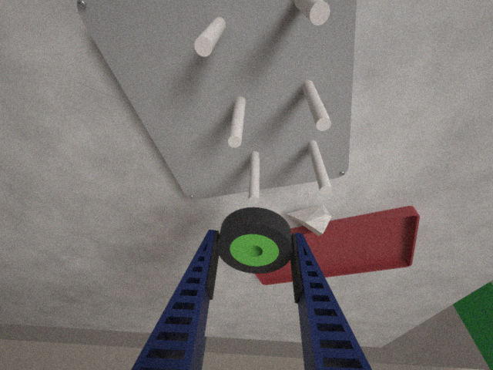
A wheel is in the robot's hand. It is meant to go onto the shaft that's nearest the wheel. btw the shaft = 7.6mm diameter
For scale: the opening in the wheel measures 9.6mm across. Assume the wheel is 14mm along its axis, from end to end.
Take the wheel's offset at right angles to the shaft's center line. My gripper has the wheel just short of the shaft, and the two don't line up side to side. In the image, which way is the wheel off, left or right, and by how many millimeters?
Right, 1.6 mm
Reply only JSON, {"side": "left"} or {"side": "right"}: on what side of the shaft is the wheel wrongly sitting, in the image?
{"side": "right"}
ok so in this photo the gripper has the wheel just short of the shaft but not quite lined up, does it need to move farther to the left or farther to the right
farther to the left
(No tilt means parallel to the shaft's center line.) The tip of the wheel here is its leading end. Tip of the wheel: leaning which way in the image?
Right
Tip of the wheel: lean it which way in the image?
Left
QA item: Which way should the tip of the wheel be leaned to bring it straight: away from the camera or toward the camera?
The tip should be leaned 7° toward the camera.
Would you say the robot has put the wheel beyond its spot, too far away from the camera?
No
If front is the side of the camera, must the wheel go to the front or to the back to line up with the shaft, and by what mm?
To the back, 1.6 mm.
